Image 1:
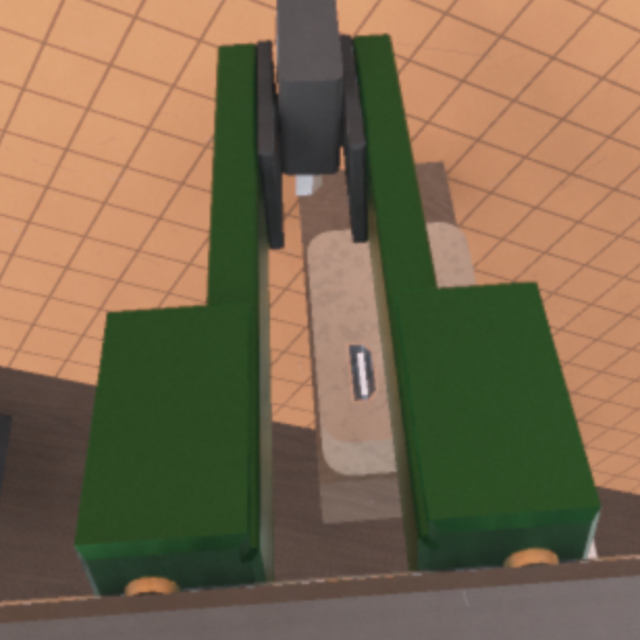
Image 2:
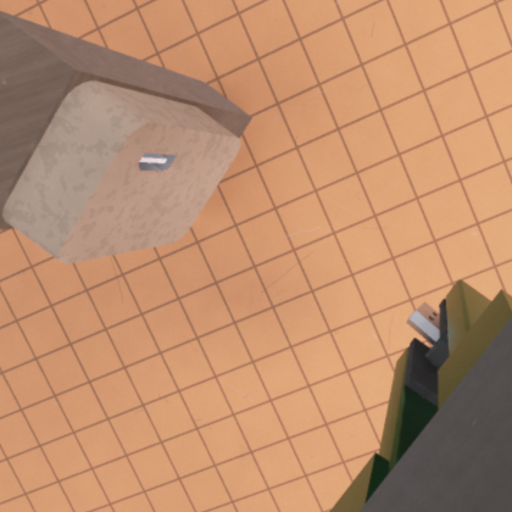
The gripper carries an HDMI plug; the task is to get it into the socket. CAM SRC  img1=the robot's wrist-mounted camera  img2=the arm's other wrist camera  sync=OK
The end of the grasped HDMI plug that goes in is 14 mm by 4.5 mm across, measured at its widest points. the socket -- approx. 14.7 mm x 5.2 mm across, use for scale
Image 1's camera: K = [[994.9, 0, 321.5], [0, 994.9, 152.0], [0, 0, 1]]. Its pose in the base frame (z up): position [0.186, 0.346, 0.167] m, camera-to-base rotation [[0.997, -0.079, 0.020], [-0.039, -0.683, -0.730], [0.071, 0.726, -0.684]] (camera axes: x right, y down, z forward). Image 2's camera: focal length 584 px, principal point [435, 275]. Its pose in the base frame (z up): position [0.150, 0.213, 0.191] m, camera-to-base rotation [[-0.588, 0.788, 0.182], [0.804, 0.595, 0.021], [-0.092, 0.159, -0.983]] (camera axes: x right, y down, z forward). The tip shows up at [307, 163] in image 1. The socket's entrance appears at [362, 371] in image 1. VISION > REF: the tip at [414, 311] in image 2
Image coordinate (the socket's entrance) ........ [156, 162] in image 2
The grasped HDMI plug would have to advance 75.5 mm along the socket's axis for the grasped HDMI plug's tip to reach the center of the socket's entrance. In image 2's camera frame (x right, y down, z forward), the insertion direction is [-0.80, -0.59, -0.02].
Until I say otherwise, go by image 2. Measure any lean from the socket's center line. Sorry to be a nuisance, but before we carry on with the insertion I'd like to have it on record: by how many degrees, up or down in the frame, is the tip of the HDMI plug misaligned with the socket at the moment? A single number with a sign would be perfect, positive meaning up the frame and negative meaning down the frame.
+4°
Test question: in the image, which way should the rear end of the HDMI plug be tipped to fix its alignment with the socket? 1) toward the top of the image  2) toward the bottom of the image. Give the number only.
1
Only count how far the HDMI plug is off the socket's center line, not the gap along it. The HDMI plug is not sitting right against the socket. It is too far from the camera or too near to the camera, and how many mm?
Too near to the camera, by 4.8 mm.
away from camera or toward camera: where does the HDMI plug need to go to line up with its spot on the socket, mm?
away from camera, 4.8 mm
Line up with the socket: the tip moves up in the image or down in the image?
down
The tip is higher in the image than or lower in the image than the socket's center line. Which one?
higher
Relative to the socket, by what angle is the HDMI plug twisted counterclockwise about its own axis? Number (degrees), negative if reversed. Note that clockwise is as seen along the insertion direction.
-1
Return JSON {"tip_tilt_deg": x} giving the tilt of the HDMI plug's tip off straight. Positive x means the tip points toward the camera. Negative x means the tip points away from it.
{"tip_tilt_deg": -4}
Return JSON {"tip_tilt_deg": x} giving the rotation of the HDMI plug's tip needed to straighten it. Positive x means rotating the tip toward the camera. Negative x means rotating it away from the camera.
{"tip_tilt_deg": 4}
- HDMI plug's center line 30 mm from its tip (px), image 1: [308, 42]
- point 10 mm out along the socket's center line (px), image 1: [362, 348]
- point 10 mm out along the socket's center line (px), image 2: [188, 185]
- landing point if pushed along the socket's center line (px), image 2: [169, 131]
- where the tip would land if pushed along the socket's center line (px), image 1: [323, 383]
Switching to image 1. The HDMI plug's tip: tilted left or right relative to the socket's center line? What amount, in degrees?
left, 3°
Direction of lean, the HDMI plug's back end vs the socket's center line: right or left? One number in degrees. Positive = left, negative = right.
-3
